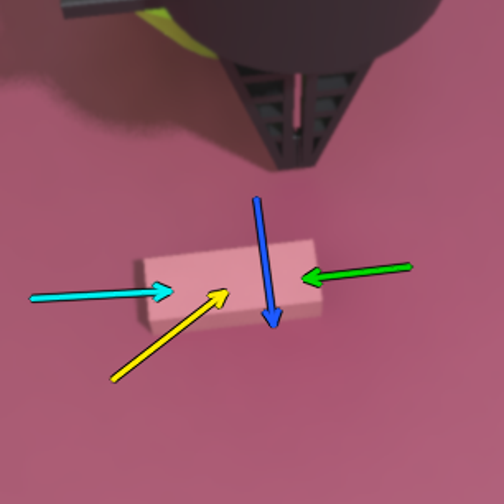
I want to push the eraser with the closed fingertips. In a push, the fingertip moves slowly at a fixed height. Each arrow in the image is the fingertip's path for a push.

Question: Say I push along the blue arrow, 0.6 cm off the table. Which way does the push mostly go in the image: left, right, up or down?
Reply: down

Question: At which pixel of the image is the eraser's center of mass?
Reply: (233, 287)

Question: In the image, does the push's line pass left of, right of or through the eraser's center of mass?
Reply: Right of it

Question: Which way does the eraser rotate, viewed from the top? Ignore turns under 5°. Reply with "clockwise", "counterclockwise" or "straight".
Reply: clockwise
